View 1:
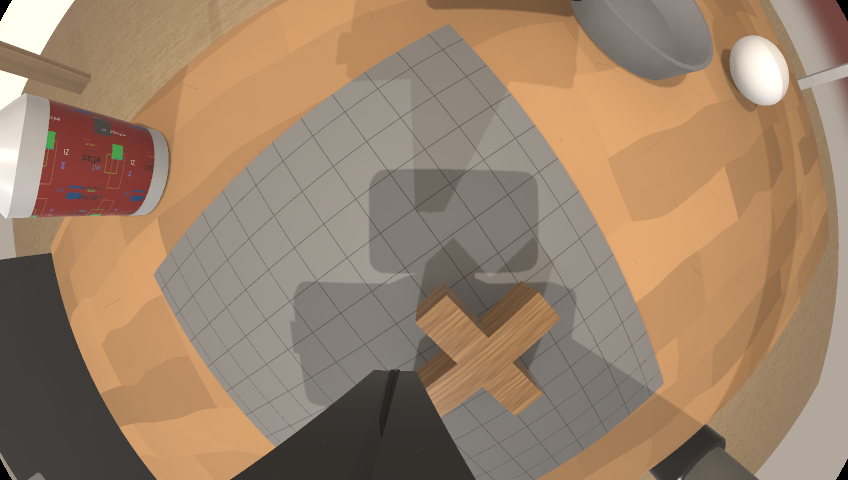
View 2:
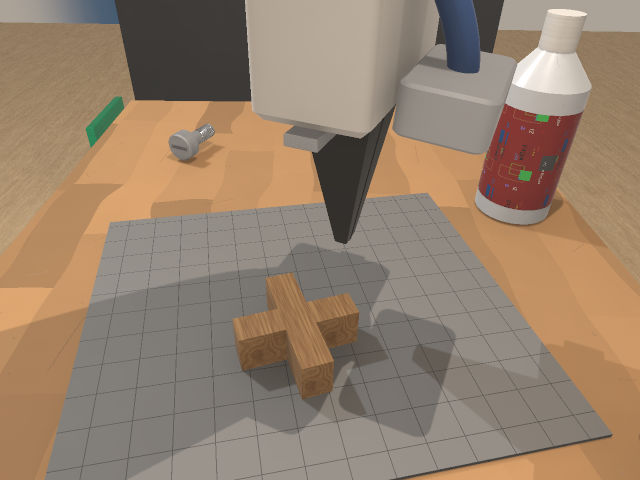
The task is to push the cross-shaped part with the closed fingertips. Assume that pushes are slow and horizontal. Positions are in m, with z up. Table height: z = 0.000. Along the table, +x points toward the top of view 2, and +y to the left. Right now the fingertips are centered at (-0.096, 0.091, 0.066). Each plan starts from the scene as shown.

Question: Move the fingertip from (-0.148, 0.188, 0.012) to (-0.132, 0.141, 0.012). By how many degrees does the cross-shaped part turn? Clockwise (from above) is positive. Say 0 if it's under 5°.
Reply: 0

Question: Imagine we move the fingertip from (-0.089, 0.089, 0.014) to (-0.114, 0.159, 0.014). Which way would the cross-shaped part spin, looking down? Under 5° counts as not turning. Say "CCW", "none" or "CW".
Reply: CCW

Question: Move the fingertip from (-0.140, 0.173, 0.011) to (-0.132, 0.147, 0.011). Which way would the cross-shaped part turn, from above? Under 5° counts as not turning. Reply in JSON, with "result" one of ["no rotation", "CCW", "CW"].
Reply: {"result": "no rotation"}

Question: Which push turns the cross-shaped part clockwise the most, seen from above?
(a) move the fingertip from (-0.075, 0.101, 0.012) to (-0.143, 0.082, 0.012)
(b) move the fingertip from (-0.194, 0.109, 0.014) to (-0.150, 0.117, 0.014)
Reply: (a)

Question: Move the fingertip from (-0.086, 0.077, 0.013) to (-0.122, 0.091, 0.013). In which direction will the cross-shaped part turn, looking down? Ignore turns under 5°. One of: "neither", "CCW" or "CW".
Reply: CW

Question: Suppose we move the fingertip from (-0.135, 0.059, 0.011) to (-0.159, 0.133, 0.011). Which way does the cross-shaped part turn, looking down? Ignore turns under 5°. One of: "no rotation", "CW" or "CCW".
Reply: CW
